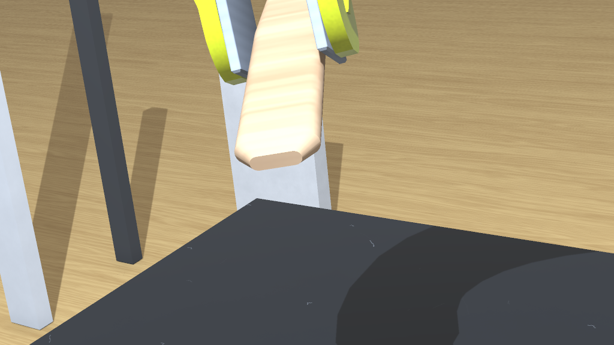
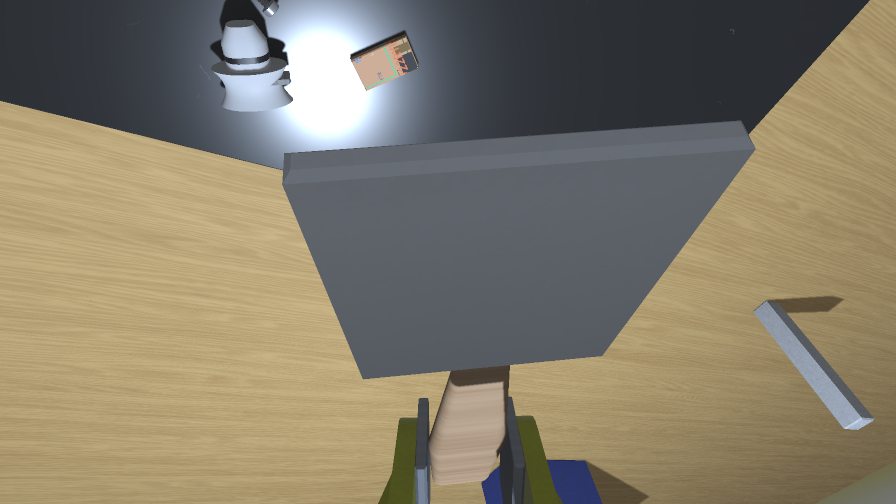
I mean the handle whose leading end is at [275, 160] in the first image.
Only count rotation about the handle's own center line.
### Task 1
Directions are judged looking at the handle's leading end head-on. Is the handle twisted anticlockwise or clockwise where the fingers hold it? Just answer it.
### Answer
Clockwise
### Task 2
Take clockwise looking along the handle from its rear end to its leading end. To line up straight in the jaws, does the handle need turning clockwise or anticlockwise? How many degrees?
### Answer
5° clockwise
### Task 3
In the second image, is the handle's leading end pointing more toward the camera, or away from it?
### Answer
Away
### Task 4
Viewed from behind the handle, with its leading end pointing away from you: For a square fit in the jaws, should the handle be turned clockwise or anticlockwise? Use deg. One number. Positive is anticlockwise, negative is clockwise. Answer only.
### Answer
-5
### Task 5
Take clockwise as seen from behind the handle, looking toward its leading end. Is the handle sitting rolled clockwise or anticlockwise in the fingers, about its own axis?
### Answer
Anticlockwise
